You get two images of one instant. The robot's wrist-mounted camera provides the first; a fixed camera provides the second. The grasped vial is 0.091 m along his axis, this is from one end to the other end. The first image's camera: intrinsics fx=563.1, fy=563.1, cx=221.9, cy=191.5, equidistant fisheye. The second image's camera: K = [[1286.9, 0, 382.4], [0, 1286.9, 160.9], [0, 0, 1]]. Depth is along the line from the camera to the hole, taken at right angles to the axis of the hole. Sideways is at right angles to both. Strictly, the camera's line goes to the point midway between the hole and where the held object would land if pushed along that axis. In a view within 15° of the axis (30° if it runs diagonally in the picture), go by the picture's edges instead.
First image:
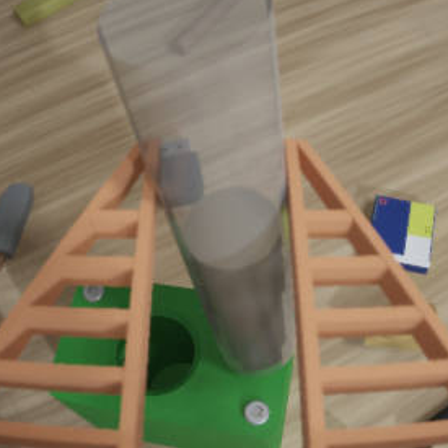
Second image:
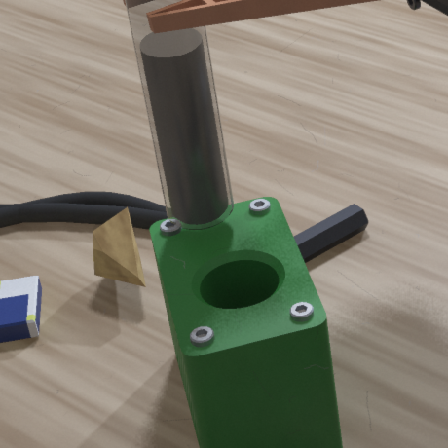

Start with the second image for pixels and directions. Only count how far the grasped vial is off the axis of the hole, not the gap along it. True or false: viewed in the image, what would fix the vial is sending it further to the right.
True
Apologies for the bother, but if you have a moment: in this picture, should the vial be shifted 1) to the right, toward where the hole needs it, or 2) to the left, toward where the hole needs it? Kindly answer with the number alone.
1
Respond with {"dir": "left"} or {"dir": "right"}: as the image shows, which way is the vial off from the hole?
{"dir": "left"}
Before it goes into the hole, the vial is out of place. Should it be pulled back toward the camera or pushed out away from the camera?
Pulled back
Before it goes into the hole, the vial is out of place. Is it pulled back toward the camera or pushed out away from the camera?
Pushed out
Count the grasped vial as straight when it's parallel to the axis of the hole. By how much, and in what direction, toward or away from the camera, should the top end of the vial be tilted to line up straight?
2° away from the camera
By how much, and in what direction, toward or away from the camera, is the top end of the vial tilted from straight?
2° toward the camera
